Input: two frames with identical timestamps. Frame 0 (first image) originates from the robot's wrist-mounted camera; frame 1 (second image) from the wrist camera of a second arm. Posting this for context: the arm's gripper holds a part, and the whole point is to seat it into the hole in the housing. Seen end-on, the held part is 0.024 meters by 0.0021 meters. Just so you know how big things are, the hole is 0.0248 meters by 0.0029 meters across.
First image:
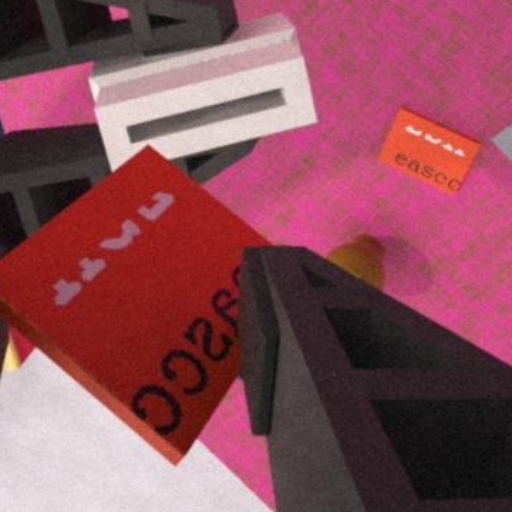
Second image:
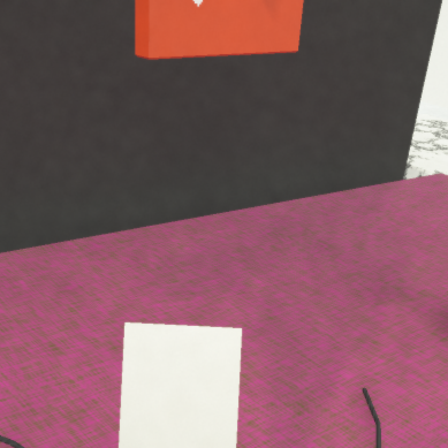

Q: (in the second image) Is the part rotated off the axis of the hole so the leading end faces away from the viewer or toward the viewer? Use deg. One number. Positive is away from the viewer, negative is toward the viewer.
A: 29.2

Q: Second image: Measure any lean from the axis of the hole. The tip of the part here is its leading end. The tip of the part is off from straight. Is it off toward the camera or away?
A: away

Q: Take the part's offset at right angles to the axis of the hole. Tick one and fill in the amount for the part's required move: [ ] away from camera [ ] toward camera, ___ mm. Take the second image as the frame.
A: Away from camera, 0.7 mm

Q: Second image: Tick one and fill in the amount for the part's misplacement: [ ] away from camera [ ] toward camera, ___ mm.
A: Toward camera, 0.7 mm

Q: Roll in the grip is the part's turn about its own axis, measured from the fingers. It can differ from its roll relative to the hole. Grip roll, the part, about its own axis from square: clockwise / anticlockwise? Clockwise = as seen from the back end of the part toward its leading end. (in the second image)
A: Clockwise

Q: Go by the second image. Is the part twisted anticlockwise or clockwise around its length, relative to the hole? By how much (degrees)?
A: Clockwise, 46.1 degrees

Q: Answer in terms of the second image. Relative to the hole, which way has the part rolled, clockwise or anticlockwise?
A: Clockwise

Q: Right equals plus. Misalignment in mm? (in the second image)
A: 3.1 mm
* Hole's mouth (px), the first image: [207, 115]
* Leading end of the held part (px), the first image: [222, 211]
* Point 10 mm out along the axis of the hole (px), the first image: [211, 134]
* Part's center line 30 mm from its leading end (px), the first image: [87, 358]
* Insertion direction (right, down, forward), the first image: [-0.08, -0.26, 0.96]
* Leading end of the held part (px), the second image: [224, 54]
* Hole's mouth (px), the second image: [183, 329]
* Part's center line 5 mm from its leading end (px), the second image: [227, 5]
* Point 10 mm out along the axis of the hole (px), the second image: [187, 241]
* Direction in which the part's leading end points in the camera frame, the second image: [-0.08, 0.87, 0.48]
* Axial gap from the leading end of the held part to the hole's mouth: 31.3 mm
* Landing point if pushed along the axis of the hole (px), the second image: [210, 330]
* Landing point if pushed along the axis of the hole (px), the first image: [206, 135]
